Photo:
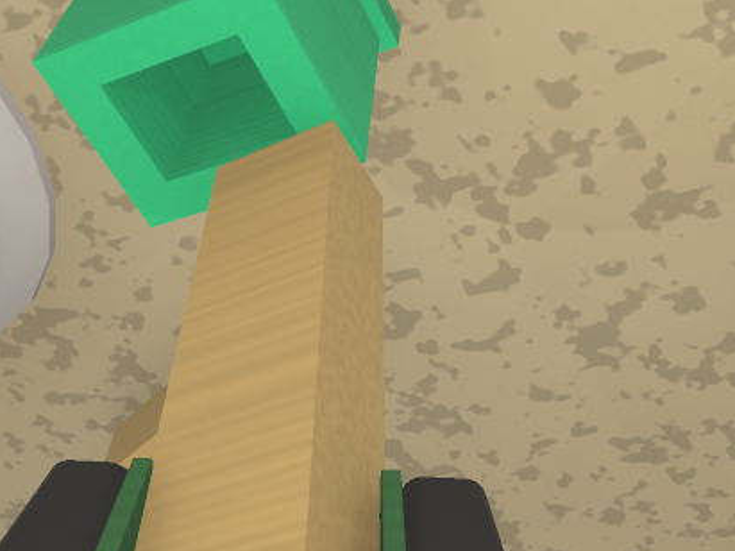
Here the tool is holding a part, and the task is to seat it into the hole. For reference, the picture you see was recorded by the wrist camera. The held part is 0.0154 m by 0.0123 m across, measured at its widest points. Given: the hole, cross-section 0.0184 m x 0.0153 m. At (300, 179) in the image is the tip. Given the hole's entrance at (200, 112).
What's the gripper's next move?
Tilt the part's tail end 3° to the left and 2° further from the camera, pivoting on its tip. Roll it 3° clockwise, as seen from its tail end. Move the part 13 mm to the left and 5 mm nearer to the camera. Then slide it straight in.

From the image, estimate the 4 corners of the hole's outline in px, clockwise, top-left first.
(99, 85), (237, 34), (299, 139), (166, 182)

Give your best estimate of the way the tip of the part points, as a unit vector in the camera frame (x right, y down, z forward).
[0.07, -0.52, 0.85]

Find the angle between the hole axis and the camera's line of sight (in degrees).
38°

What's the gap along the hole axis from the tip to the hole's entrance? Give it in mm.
1 mm

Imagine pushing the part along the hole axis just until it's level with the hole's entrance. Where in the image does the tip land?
(301, 171)
